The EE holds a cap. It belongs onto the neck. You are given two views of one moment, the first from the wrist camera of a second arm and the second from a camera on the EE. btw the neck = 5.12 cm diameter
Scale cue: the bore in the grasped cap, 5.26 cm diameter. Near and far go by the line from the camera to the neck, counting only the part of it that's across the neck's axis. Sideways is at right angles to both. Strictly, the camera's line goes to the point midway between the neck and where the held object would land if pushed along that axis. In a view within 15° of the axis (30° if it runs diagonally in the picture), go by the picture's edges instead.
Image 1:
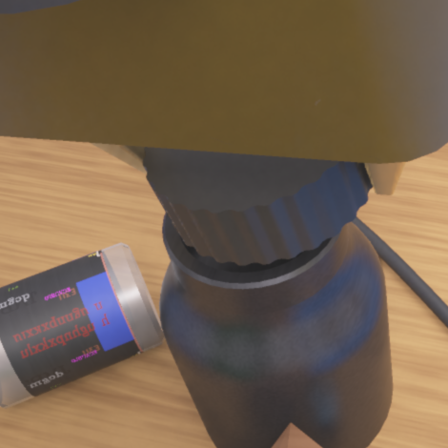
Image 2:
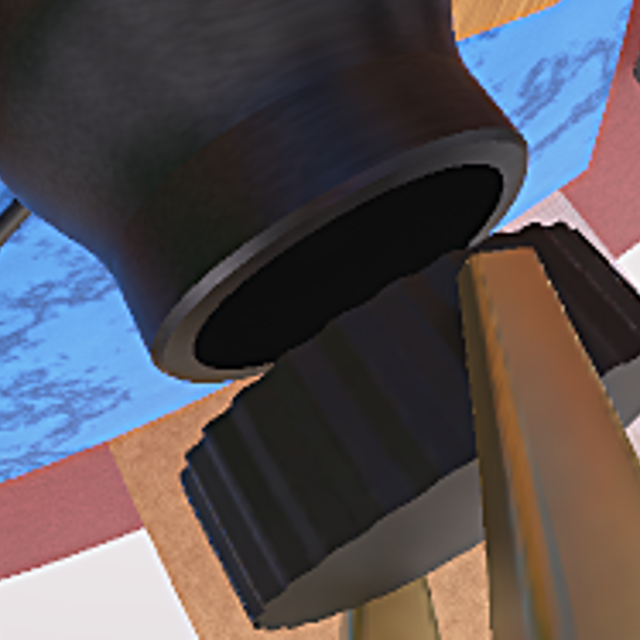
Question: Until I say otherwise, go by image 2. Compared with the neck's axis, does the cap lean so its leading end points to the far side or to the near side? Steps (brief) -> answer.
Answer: If it were straight, the cap would be seen about 79° from end-on
It's seen about 72° from end-on
Its back end leans 79 - 72 = 7° to the near side, so its leading end points to the far side
Final answer: far side

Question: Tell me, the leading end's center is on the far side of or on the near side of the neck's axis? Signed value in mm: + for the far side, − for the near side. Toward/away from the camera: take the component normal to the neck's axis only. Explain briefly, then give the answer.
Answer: Image 2: leading end at (398, 384), neck at (356, 278)
Image 1: leading end at (273, 182), neck at (253, 213)
Let g be the gap along the axis, d the offset away from image 2's camera, and s the offset to the right in image 2
s ≈ -2.5 mm
In image 2 it looks 14.3 mm out along the axis: 0.95 g + 0.3 d = 14.3
In image 1 it looks 7.0 mm across the axis (right is positive): 1.0 d + 0.07 s = 7.0
Solving: g = 12.8 mm, d = 7.2 mm
Final answer: +7.2
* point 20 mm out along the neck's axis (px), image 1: (240, 161)
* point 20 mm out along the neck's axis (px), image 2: (443, 414)
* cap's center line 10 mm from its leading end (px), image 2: (442, 447)
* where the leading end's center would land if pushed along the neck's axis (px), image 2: (347, 303)
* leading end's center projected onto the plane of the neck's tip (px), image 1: (280, 214)

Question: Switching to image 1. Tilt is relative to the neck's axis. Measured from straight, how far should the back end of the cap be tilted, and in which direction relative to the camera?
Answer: 3°, toward the camera

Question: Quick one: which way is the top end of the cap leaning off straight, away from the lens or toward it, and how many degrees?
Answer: Away from the lens, 3°
